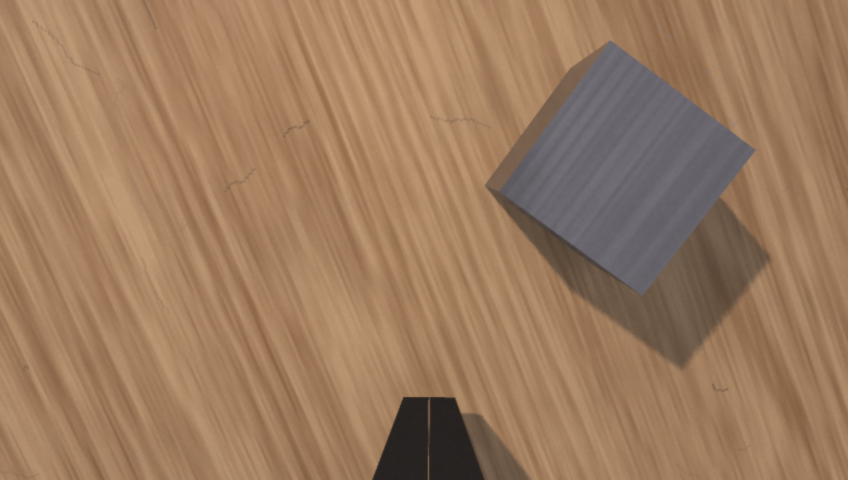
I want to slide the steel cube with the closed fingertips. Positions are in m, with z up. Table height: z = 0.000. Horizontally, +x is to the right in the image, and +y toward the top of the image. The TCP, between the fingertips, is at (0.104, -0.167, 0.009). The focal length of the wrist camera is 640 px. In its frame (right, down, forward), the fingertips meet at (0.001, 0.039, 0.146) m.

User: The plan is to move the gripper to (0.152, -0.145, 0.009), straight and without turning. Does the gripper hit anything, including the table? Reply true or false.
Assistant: false
